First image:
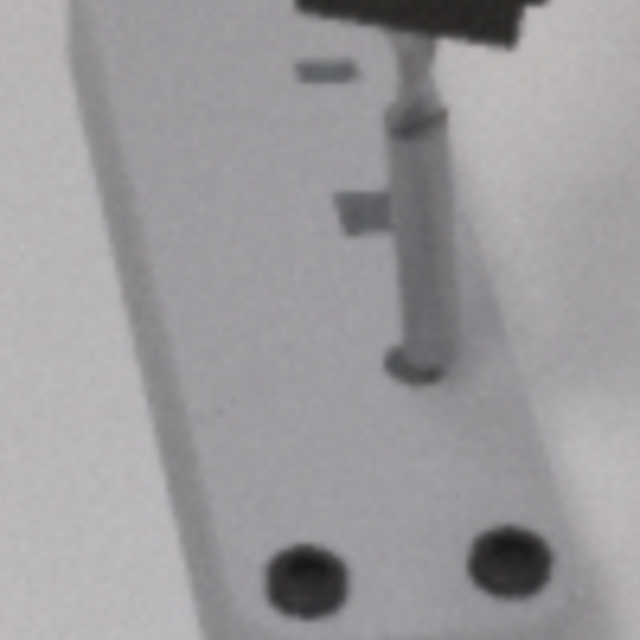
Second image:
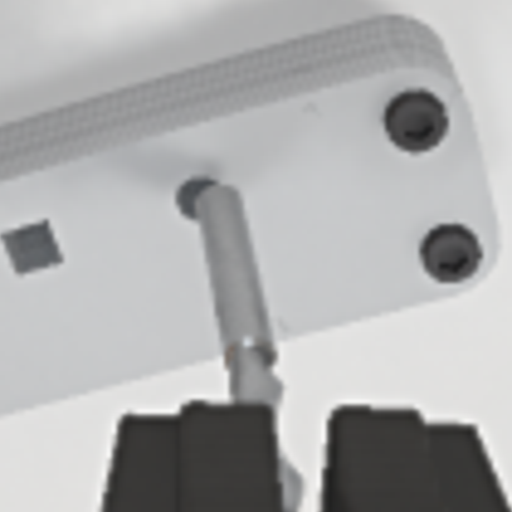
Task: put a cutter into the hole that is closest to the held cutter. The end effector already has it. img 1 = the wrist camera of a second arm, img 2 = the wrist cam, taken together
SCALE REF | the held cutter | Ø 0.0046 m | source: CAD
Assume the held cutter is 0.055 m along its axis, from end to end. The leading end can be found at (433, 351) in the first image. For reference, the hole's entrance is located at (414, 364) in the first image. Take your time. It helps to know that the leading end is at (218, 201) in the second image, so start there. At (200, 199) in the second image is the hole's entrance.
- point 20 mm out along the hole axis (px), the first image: (435, 163)
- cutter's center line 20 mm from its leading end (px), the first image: (419, 160)
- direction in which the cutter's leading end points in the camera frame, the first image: [0.03, 0.59, 0.81]
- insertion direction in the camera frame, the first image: [-0.10, 0.64, 0.76]
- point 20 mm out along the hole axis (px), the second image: (205, 300)
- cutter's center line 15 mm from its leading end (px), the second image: (237, 294)
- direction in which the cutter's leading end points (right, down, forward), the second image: [-0.07, -0.71, 0.70]
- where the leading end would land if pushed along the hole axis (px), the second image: (217, 187)
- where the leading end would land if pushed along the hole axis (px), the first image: (430, 381)
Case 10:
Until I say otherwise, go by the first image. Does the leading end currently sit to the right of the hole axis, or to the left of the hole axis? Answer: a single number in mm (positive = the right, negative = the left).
1.3
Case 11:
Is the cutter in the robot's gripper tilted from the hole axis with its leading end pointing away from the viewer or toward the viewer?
away
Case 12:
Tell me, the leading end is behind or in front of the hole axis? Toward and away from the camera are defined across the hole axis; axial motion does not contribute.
in front
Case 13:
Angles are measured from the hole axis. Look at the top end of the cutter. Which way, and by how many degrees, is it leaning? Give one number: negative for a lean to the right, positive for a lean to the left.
+7°
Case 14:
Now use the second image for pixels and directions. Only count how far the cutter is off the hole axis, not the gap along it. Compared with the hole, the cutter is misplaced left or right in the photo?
Right
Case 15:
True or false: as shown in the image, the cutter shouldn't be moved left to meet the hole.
False
